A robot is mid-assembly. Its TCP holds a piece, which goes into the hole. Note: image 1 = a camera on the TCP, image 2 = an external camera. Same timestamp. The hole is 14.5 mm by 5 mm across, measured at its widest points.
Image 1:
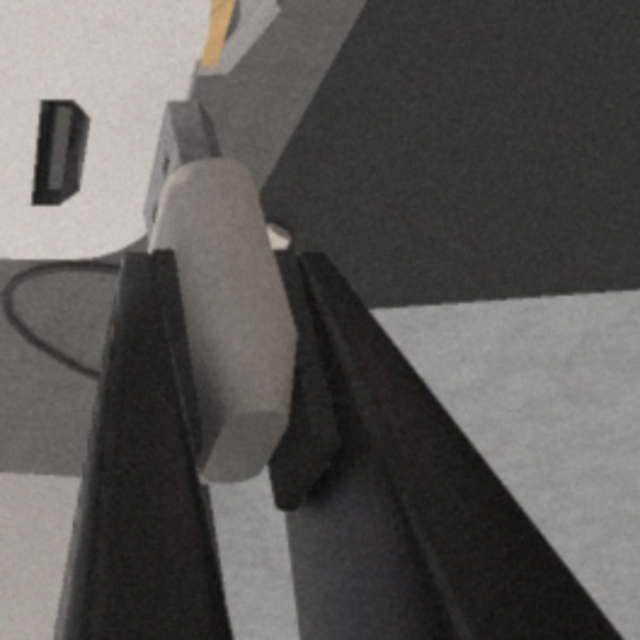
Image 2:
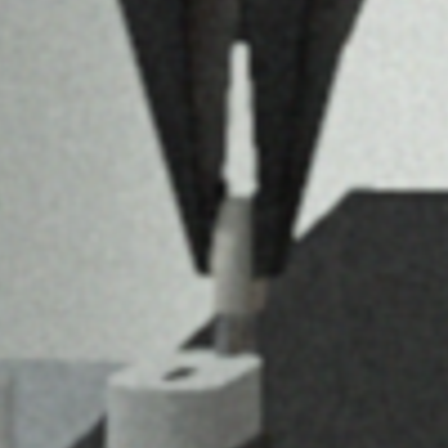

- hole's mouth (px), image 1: (60, 156)
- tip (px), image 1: (177, 157)
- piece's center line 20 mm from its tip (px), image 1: (215, 325)
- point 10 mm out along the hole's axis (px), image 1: (65, 231)
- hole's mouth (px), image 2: (181, 373)
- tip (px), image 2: (236, 353)
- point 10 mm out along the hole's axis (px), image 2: (180, 325)
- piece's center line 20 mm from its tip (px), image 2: (240, 255)
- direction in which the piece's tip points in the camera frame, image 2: [-0.04, 0.99, 0.13]
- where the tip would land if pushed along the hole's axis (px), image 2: (236, 373)
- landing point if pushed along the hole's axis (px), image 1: (172, 126)

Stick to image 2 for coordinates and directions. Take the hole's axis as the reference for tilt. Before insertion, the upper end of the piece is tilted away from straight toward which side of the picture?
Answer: Right

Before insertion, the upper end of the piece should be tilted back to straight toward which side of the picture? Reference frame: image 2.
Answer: Left

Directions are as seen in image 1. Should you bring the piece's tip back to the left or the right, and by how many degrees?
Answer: The right, 2°

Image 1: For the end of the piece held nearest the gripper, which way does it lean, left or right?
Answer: right

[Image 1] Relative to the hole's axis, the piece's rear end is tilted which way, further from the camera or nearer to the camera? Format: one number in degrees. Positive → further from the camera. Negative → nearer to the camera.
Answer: -1

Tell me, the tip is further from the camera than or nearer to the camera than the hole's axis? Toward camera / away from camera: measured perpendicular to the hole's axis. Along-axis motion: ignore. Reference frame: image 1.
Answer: nearer
